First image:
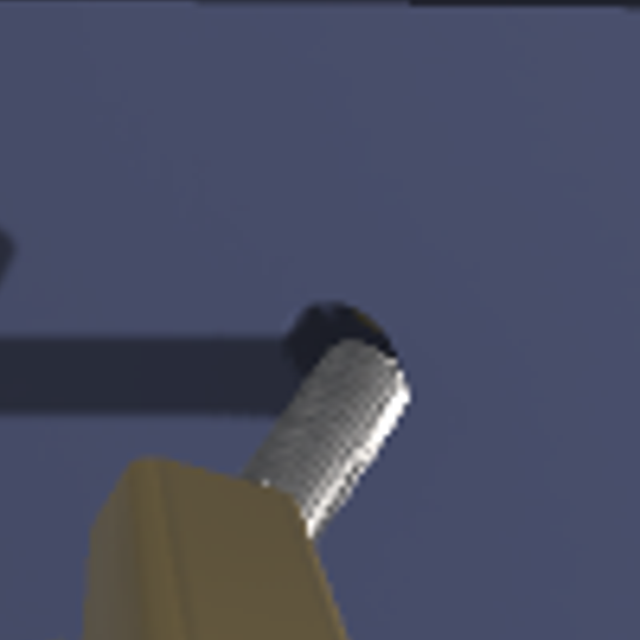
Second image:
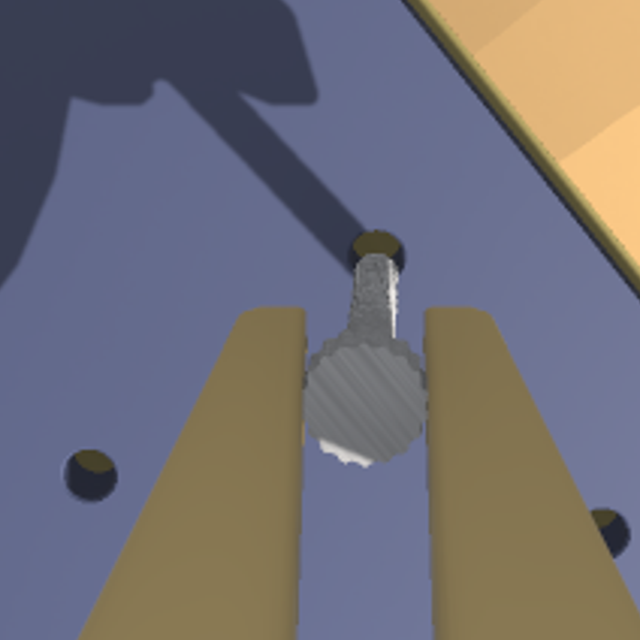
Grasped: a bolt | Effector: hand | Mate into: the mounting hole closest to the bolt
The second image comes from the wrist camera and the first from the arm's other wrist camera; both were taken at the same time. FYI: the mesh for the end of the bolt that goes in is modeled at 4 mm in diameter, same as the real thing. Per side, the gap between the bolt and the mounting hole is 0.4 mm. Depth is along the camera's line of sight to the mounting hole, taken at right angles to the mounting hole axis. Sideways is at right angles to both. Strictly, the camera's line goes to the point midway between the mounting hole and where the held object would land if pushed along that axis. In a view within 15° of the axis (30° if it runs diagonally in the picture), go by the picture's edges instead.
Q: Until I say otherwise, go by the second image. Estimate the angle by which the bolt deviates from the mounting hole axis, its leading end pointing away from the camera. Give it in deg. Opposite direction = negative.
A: -1
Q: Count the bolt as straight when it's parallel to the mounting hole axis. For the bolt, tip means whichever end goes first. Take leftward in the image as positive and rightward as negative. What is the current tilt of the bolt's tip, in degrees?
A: -2°
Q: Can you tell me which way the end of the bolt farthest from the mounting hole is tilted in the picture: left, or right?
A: Left
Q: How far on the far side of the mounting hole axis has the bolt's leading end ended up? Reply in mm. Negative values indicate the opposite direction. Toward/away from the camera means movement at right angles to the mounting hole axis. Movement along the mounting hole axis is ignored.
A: 1.4
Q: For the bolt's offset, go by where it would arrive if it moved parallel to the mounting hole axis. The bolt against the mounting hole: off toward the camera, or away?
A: away
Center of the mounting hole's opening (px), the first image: (339,356)
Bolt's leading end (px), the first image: (365,380)
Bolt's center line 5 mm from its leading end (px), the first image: (315,451)
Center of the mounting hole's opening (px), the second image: (376,256)
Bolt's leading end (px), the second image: (376,272)
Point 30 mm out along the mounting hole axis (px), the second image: (379,399)
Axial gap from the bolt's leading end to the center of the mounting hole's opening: 0.2 mm
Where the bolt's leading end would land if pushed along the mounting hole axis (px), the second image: (376,271)
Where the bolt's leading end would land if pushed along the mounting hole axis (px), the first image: (367,377)
